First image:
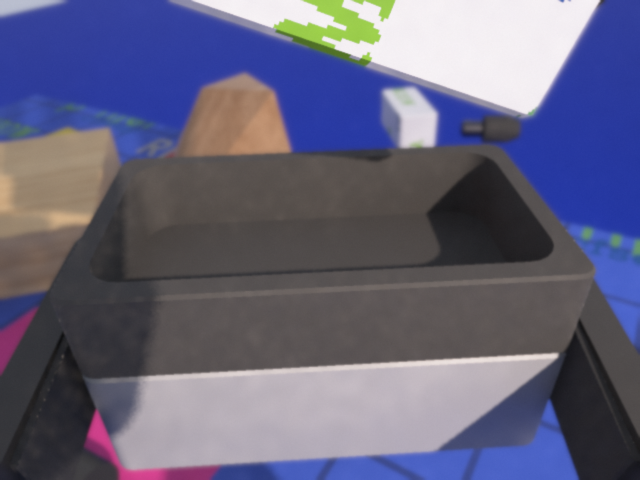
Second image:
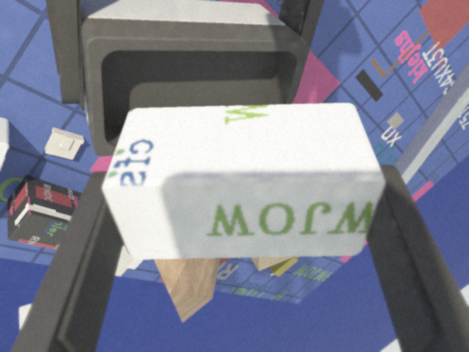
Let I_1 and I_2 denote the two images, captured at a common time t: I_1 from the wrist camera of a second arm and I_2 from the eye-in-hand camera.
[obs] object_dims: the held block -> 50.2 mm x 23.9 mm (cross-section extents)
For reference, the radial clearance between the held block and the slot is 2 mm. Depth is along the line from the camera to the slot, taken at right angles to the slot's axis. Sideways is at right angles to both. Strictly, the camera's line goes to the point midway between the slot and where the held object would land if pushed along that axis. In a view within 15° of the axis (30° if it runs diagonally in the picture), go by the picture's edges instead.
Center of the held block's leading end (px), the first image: x=301, y=26
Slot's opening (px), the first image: x=319, y=205
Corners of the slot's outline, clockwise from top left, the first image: x=138, y=165, x=487, y=151, x=567, y=260, x=78, y=284
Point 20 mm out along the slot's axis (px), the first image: x=316, y=51
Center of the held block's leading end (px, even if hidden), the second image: x=241, y=146
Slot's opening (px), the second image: x=204, y=99
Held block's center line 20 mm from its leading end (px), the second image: x=243, y=209
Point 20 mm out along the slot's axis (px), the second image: x=231, y=140
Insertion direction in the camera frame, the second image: [-0.38, -0.63, 0.67]
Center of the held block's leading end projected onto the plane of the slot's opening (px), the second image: x=210, y=98
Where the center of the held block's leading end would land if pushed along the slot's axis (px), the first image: x=308, y=206
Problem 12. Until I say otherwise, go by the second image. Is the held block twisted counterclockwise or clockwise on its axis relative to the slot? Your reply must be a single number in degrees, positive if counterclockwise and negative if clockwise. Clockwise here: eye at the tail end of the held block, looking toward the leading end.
12
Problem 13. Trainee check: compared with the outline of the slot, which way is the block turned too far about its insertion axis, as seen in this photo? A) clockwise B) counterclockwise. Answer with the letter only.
B
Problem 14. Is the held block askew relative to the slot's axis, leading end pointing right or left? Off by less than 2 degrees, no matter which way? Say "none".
Right
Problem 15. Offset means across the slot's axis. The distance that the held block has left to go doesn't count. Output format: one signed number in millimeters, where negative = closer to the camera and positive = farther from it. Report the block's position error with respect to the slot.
0.8
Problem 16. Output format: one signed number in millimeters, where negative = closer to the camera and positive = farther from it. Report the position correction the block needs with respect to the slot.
-0.8
